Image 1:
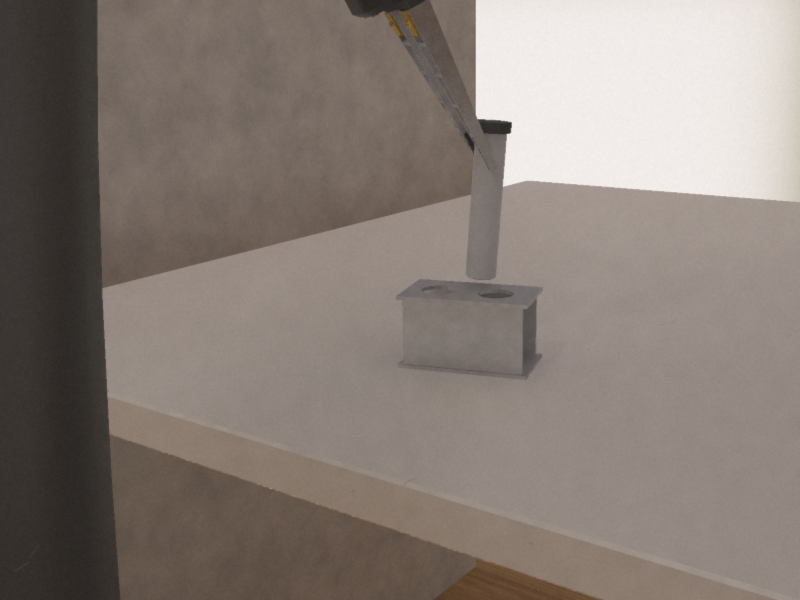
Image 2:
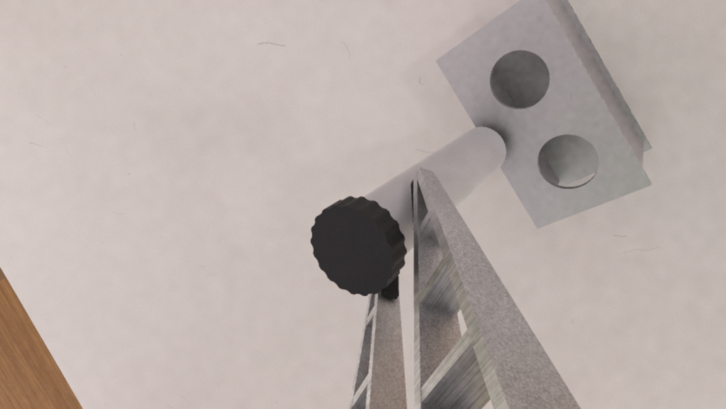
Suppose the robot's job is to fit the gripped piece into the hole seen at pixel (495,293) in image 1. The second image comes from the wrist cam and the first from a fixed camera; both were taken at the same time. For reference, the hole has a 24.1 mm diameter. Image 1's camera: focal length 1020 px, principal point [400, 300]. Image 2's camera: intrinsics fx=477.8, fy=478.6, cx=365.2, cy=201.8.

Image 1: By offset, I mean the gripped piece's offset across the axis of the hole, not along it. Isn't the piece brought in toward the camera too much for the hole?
No
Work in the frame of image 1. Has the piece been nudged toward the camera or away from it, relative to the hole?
Away from it
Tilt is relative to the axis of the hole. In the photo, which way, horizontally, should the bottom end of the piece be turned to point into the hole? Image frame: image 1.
Right
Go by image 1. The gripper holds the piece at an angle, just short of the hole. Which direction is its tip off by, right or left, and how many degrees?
Left, 4 degrees
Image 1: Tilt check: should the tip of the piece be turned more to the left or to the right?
right
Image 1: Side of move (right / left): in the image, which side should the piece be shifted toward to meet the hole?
Right
